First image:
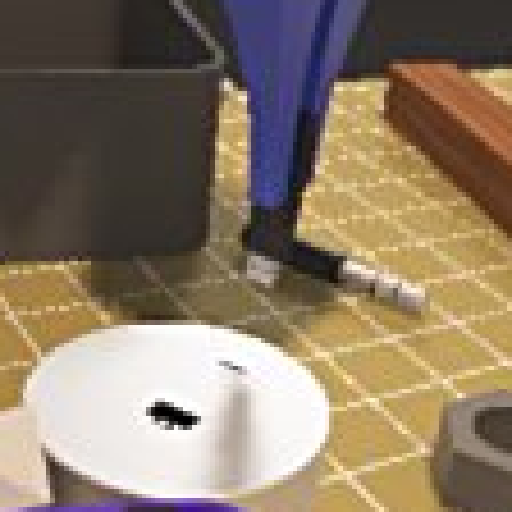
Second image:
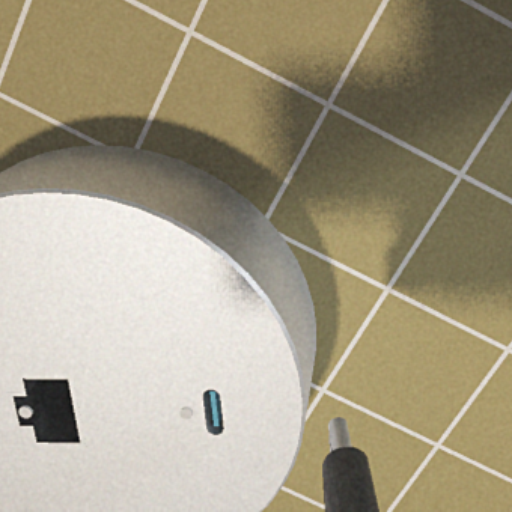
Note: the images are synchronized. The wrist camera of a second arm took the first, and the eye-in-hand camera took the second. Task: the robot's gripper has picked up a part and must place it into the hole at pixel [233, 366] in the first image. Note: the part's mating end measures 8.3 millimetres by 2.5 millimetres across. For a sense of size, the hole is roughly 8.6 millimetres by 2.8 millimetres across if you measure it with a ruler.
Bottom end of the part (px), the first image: (258, 280)
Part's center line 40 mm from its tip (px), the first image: (296, 126)
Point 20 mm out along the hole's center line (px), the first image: (241, 293)
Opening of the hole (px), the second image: (213, 412)
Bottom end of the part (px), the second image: (338, 440)
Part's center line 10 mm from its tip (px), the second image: (349, 502)
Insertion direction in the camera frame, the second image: [0.06, -0.33, 0.94]
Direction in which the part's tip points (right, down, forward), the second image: [-0.13, -0.36, 0.93]
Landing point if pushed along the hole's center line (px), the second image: (343, 379)
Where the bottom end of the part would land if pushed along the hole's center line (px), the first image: (253, 324)

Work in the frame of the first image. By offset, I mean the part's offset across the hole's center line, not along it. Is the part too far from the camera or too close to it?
Too far from the camera, by 21 mm.

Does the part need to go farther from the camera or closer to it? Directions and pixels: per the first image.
Closer to the camera, by 21 mm.

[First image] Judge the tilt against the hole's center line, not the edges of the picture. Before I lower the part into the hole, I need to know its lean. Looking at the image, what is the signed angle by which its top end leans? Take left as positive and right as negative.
-7°

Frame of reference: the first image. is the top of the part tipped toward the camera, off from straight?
no

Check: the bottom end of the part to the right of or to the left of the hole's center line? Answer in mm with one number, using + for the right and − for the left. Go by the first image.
4

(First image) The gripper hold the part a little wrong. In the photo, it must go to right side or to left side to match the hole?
Left side

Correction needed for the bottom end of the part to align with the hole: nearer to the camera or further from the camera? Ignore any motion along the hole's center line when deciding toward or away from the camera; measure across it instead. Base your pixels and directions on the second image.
Further

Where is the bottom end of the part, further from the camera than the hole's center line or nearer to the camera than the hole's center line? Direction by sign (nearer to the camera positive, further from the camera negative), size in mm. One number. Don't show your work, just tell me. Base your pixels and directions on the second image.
11
